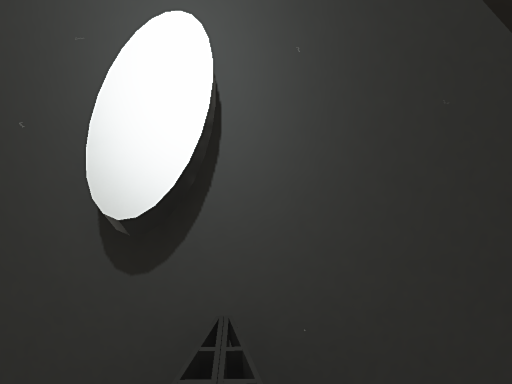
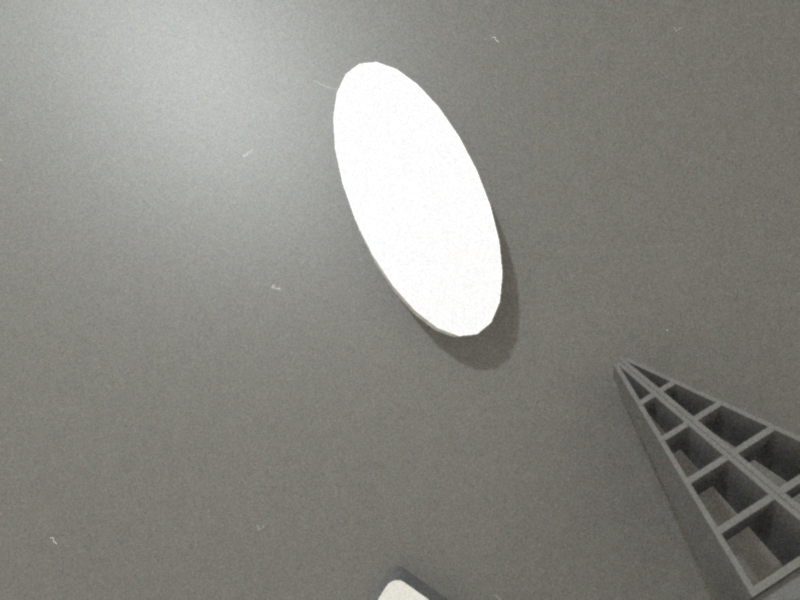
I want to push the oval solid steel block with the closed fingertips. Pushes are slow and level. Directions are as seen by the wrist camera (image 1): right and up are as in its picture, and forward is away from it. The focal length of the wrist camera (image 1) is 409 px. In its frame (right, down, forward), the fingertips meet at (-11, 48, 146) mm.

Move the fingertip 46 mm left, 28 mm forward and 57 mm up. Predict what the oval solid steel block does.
It slides, and turns clockwise by about 15° (seen from above).
